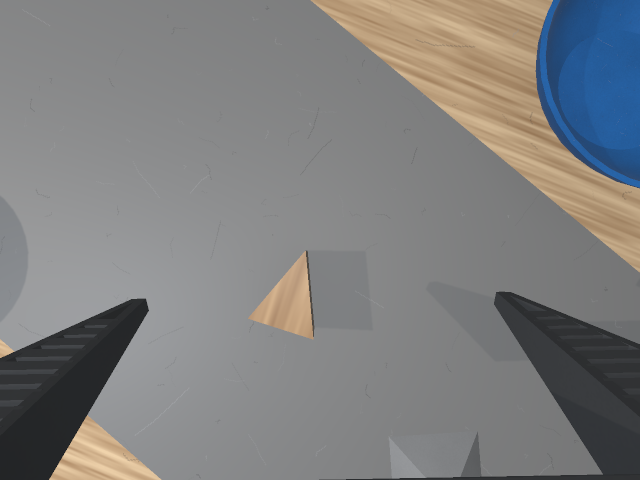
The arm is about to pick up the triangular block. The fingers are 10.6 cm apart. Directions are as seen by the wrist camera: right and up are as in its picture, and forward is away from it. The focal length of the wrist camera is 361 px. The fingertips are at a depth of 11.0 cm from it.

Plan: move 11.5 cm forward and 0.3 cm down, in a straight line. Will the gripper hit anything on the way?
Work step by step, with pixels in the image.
Path of the gripper's tip: (321, 301) to (320, 275)
Height above the table: 9.8 cm to -1.7 cm
After 9.8 cm, a finger hits the table at (229, 282).
Answer: Yes
